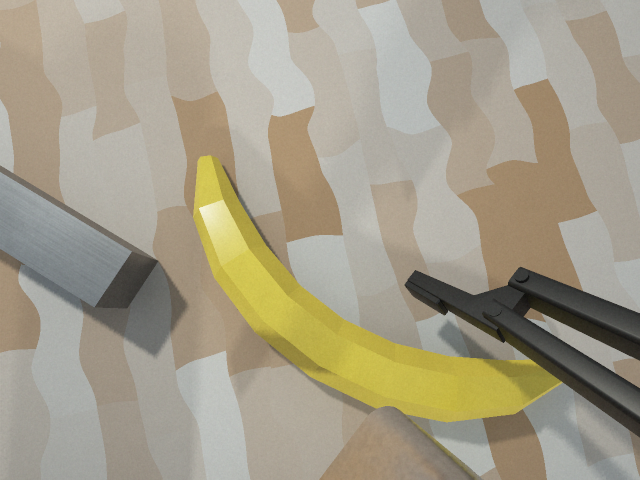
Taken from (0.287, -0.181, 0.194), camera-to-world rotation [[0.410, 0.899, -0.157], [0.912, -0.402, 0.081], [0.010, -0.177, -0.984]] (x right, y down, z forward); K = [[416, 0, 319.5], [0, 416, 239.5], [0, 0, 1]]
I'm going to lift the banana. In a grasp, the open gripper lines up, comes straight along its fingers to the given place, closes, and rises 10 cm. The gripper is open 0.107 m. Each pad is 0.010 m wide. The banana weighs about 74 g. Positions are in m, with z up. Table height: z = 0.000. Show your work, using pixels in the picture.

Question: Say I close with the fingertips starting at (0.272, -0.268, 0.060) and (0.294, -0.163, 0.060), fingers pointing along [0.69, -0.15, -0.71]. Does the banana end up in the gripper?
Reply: Open fingertips: (36, 387) and (376, 311)
Their height above the table: 0.060 m
Way in: clear.
Between the pads: nothing. They close 0.047 m short of it.
Answer: No
